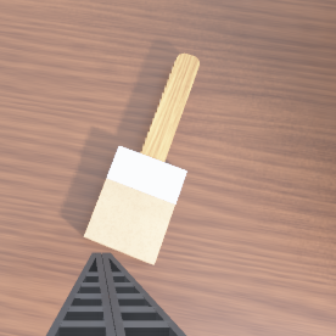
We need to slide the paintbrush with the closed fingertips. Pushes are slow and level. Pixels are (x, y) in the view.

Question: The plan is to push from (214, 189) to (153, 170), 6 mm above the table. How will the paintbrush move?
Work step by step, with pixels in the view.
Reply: In the view, it goes mostly left.
The center of mass is at (147, 169).
The push's line passes through the center of mass.
Pushing left, through the center of mass, slides it with almost no turn.
Answer: It slides along with almost no turn.
